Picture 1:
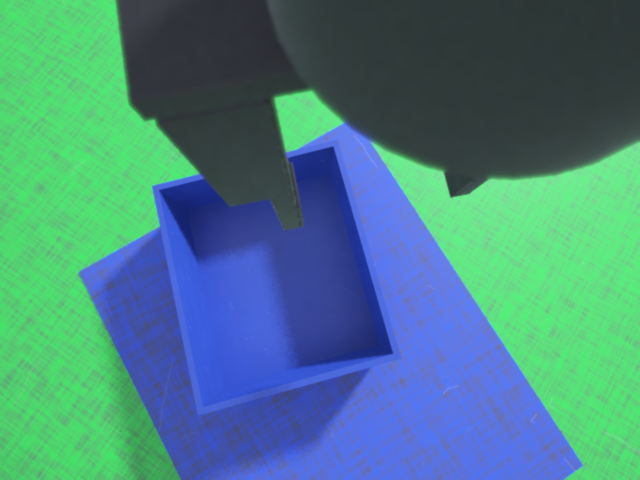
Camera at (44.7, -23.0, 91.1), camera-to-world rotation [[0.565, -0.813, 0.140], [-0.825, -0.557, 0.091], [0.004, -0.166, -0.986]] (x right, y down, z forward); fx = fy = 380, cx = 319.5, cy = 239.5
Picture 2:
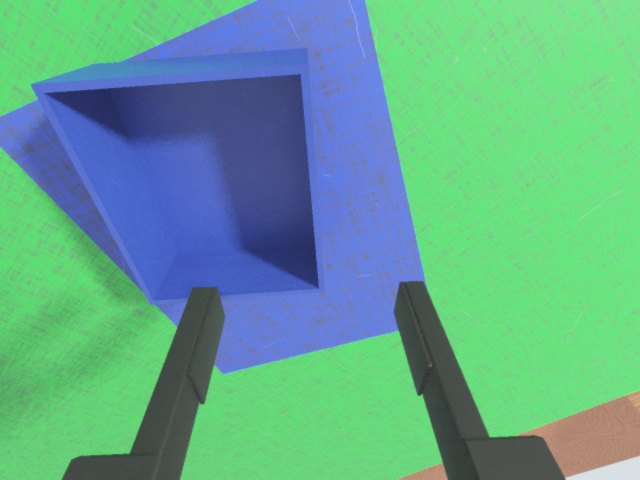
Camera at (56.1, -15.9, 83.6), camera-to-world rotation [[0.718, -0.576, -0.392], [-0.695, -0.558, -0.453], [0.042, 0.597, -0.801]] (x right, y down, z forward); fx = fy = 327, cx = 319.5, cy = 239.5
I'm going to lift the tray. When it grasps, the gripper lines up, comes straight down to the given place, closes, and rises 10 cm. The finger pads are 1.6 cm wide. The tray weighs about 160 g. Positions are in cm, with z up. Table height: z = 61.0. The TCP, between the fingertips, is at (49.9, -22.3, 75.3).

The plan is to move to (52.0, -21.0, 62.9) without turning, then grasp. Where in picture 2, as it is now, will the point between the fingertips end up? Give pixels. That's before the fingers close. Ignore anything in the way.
(315, 126)

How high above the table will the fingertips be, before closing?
1.9 cm

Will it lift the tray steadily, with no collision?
Yes.

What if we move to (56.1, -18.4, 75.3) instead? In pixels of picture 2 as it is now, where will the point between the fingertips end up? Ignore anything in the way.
(377, 91)

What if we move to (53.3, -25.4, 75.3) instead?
(434, 291)

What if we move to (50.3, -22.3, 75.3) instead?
(318, 293)

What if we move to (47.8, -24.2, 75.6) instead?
(305, 352)
